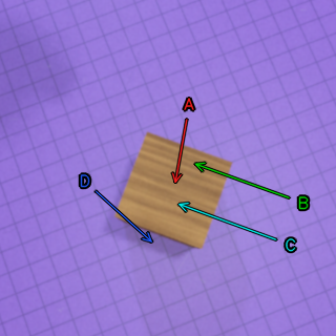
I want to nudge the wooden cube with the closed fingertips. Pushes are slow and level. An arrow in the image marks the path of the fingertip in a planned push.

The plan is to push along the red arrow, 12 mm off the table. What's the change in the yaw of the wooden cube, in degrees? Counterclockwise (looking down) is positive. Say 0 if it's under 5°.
0
